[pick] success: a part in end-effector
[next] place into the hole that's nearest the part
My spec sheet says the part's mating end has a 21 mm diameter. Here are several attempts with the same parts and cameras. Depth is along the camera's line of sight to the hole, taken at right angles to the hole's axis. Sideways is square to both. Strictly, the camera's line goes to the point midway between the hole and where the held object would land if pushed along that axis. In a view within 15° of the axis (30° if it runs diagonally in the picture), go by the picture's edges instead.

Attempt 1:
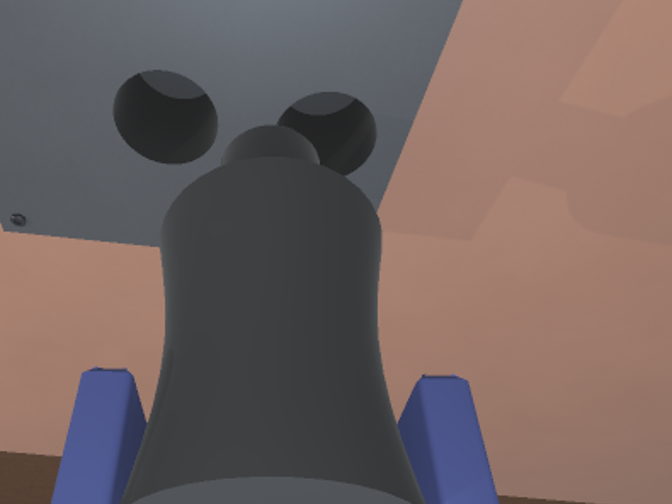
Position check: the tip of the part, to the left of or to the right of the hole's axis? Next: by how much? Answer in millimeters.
11.9 mm left
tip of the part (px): (269, 169)
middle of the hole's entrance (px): (324, 139)
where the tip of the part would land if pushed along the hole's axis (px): (271, 129)

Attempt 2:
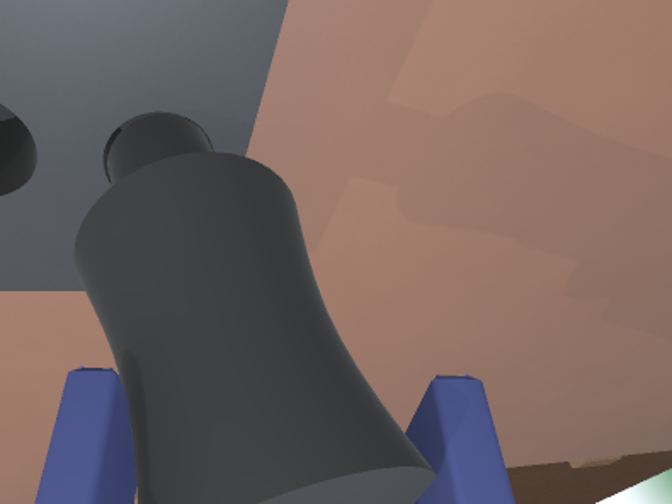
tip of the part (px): (159, 159)
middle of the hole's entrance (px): (159, 162)
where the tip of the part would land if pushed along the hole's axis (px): (157, 149)

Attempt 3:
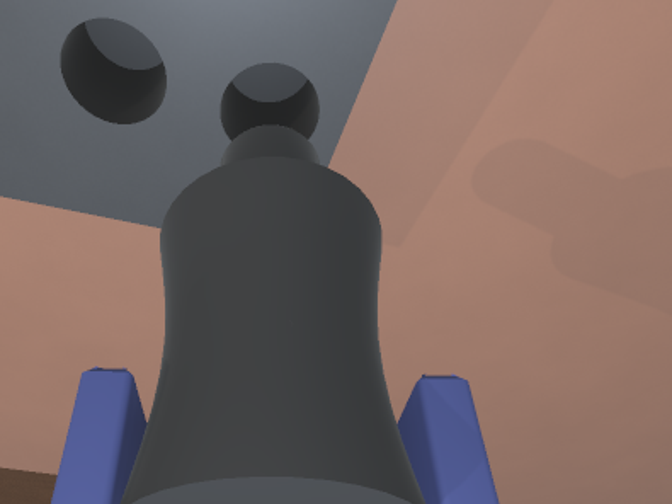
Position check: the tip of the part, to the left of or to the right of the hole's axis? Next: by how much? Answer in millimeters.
0.0 mm
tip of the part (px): (269, 169)
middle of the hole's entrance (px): (269, 113)
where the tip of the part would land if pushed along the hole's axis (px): (269, 113)

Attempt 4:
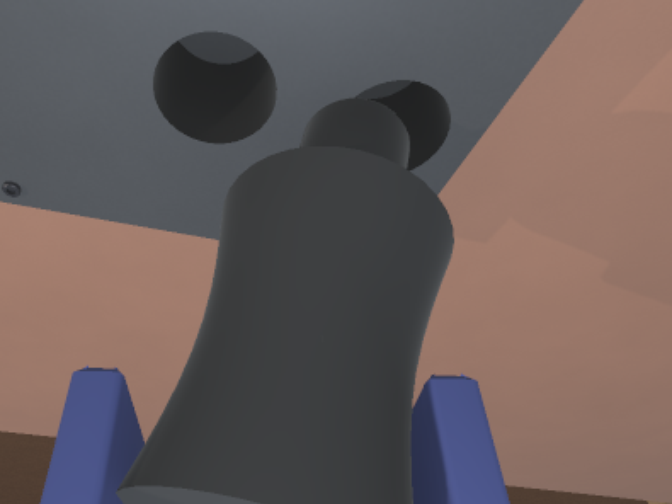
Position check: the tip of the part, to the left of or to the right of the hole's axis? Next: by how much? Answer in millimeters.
6.8 mm left
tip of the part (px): (355, 144)
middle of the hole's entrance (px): (389, 133)
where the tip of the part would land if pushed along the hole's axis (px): (354, 131)

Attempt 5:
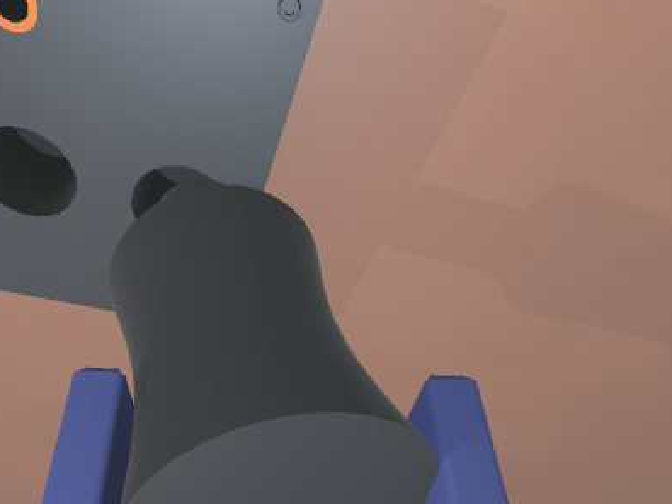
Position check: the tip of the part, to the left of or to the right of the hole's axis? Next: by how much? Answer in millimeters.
4.9 mm right
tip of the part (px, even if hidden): (199, 221)
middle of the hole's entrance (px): (179, 209)
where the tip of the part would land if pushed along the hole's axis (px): (202, 198)

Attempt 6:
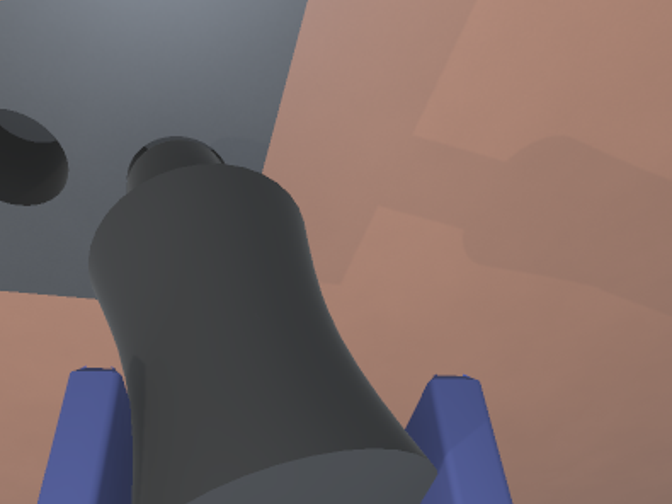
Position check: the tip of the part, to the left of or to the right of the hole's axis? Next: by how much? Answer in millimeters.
0.6 mm left
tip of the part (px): (176, 184)
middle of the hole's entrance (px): (179, 183)
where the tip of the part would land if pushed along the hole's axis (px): (176, 163)

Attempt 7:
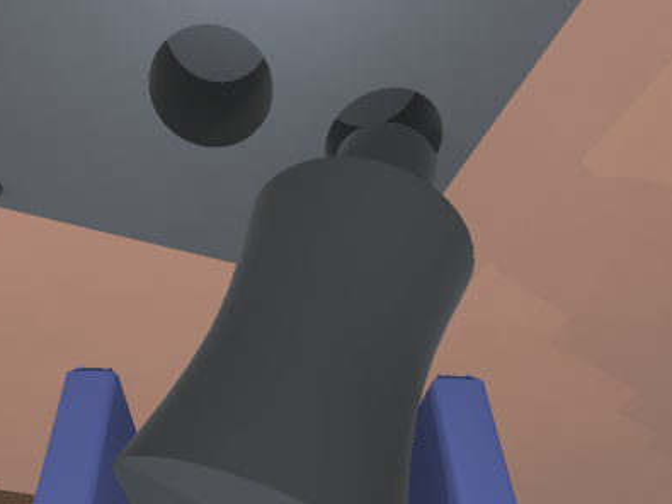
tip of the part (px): (386, 168)
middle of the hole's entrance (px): (382, 144)
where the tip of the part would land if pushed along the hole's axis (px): (384, 157)

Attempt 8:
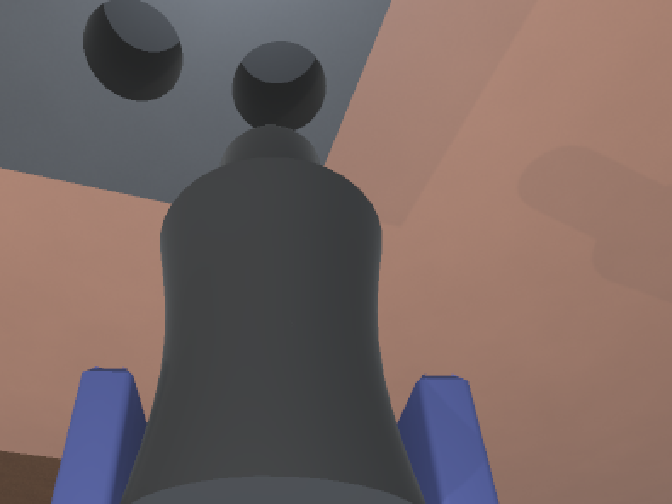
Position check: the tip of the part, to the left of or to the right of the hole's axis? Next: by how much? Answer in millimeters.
2.3 mm left
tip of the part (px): (269, 169)
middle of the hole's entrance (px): (278, 90)
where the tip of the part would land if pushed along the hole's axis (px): (269, 87)
